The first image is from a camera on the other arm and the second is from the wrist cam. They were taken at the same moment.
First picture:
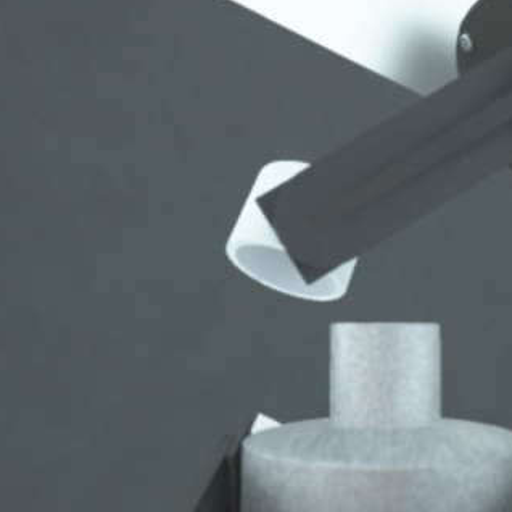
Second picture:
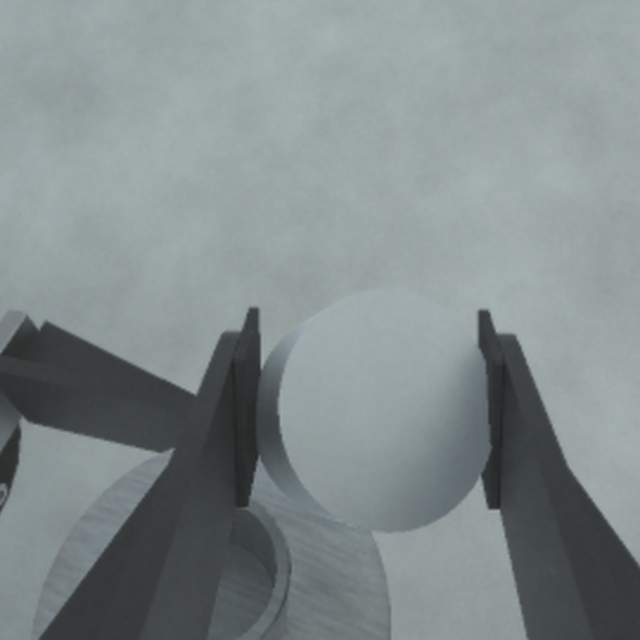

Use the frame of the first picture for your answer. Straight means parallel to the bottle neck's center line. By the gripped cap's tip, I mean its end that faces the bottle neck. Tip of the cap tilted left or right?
Left

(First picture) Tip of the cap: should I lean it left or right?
Right.

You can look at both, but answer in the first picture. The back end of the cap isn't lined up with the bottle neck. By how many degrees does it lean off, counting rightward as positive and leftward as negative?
+18°

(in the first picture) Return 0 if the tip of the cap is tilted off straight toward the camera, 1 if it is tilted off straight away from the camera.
0

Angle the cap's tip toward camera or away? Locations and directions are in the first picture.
away

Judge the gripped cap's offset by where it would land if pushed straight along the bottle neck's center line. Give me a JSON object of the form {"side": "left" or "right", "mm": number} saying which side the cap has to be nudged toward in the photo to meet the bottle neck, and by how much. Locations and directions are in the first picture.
{"side": "right", "mm": 22.3}

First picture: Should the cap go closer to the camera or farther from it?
Closer

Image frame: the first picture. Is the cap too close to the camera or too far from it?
Too far

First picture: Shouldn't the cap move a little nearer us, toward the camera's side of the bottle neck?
Yes
